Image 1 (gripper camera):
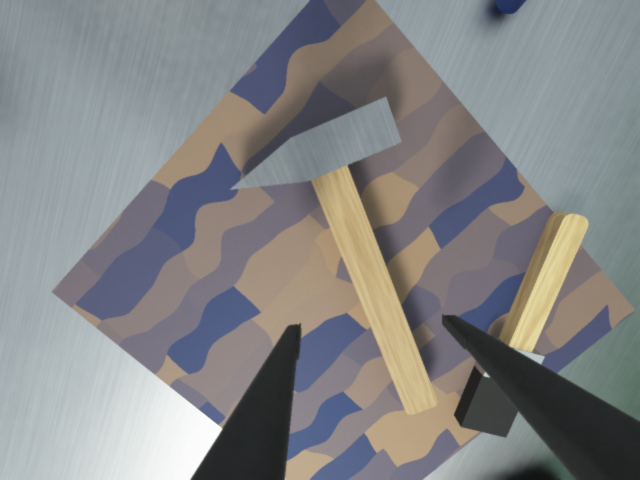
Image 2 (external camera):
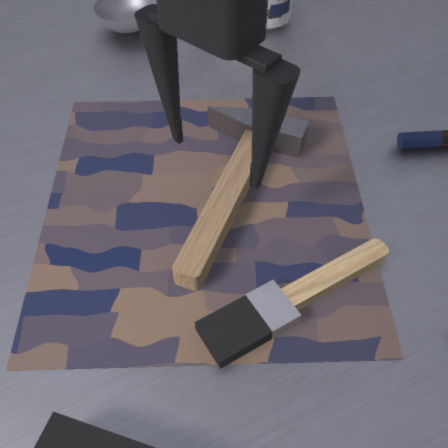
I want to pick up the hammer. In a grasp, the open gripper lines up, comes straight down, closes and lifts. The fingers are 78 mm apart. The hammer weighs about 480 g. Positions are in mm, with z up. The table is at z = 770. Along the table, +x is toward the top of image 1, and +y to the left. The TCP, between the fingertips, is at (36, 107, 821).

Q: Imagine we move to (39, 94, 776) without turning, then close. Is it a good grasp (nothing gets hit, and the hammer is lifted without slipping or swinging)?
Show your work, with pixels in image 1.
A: Open fingertips: (321, 291) and (432, 285)
Their height above the table: 6 mm
Way in: clear.
The fingers overlap it by 14 mm from their tips.
Width at the pads: 26 mm
Once gripped, the pads press on it about 20° from head-on.
Weight: about 480 g
Center of mass: (331, 167), 88 mm horizontally from the middle of where it's gripped
That's more twist than the pads can resist.
Answer: No.

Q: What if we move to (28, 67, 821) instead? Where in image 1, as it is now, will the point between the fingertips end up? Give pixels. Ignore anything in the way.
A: (440, 335)

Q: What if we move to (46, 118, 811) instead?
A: (349, 299)
